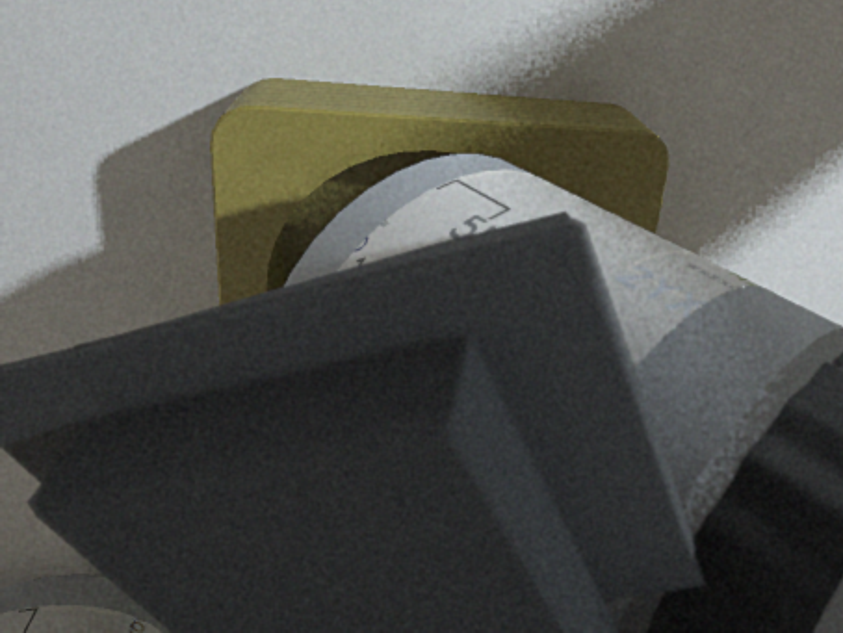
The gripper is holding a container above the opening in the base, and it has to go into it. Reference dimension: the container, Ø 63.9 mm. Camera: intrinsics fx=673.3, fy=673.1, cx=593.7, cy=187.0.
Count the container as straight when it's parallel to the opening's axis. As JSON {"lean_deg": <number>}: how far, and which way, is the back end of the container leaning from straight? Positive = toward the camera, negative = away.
{"lean_deg": -5.1}
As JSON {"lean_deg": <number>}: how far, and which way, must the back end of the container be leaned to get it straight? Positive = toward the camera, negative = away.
{"lean_deg": 5.1}
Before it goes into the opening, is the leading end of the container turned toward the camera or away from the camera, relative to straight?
toward
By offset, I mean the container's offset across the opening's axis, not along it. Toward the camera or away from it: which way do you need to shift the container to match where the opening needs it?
Away
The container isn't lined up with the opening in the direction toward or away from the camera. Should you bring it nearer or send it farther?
Farther
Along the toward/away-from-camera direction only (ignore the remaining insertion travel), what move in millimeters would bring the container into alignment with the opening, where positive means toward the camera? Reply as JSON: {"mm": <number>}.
{"mm": -9.5}
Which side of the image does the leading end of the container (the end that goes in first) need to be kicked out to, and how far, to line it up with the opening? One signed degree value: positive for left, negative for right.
-32.3°
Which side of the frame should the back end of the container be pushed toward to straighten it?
Left
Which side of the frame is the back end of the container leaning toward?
Right
